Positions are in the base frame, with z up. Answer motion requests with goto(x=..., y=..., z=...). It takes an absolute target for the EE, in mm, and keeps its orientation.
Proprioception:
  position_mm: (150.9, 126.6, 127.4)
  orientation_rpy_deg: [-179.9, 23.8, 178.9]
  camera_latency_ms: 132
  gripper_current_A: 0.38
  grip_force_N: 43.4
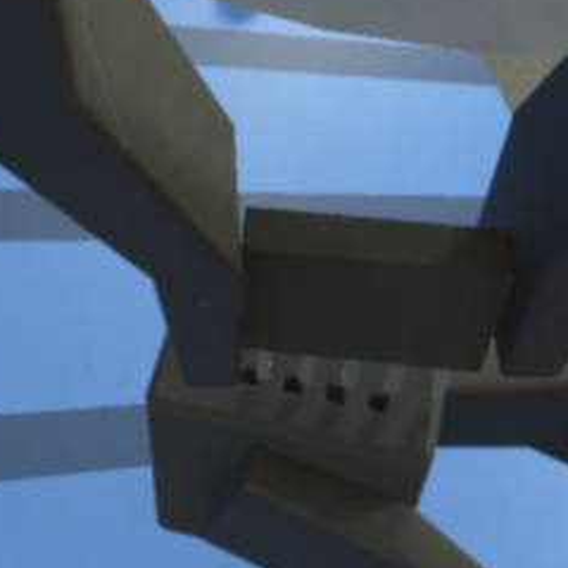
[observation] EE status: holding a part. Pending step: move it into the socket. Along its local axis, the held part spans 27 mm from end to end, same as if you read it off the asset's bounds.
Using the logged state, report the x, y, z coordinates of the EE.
(150.9, 126.6, 127.4)
